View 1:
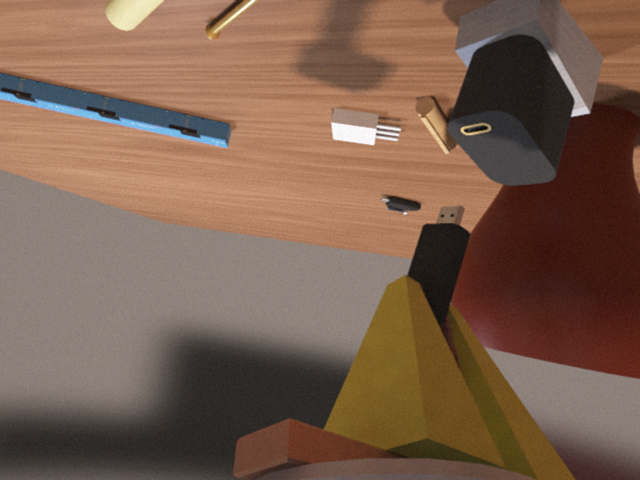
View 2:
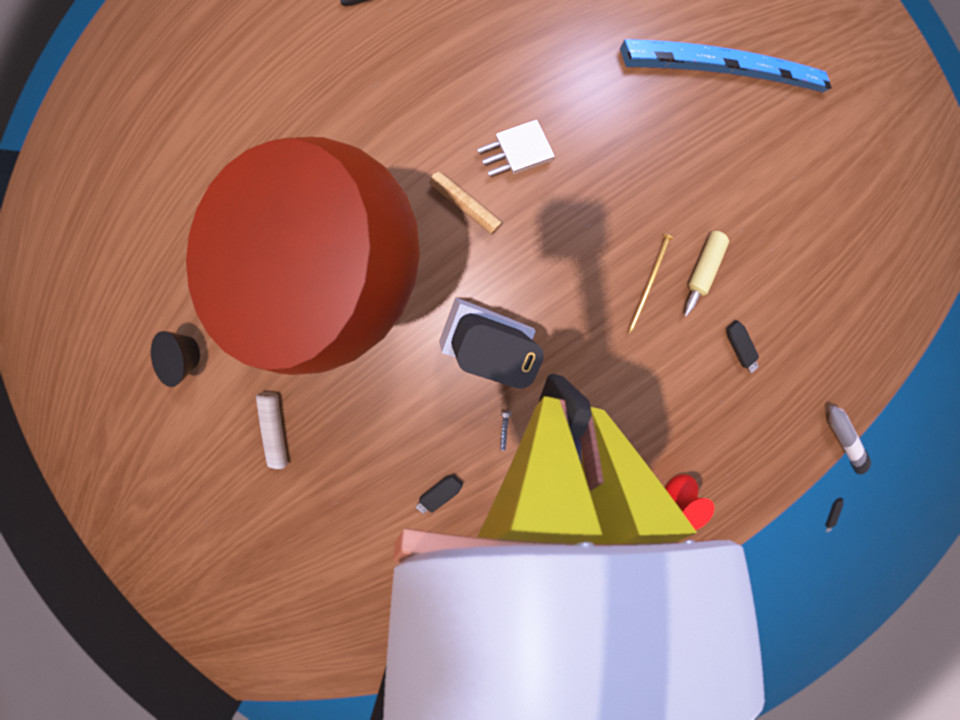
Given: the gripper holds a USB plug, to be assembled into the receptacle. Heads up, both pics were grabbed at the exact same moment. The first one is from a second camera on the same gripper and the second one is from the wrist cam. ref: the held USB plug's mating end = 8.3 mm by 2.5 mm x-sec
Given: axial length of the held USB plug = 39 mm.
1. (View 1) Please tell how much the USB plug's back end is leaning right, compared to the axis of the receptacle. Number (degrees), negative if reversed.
1
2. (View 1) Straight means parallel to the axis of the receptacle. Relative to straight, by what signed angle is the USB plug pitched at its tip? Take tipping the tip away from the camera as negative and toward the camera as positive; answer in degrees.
+4°
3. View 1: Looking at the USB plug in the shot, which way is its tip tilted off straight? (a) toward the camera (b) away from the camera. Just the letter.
a
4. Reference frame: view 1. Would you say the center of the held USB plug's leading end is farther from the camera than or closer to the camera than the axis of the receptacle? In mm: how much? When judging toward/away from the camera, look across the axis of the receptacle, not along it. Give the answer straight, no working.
0.1 mm closer
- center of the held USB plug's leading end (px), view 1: (452, 207)
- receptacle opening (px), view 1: (475, 129)
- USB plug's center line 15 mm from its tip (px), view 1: (438, 253)
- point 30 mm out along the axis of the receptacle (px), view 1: (448, 210)
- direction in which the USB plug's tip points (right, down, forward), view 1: [0.34, -0.92, 0.21]
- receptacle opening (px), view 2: (528, 362)
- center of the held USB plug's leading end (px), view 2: (546, 385)
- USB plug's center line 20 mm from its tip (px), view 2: (562, 402)
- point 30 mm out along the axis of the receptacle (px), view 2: (549, 384)
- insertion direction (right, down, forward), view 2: [-0.17, -0.30, 0.94]
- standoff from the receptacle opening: 28.8 mm
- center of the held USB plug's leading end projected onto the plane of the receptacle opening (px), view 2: (527, 363)
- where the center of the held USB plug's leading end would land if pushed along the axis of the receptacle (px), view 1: (478, 129)
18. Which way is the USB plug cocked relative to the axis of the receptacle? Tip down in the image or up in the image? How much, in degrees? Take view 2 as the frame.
3° down
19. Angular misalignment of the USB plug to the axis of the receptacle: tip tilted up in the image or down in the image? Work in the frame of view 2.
down
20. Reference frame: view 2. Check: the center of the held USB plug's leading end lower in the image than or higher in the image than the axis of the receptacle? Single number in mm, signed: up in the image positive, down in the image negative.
-0.5
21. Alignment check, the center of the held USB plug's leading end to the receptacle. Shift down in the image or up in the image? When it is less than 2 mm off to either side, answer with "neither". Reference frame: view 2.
neither
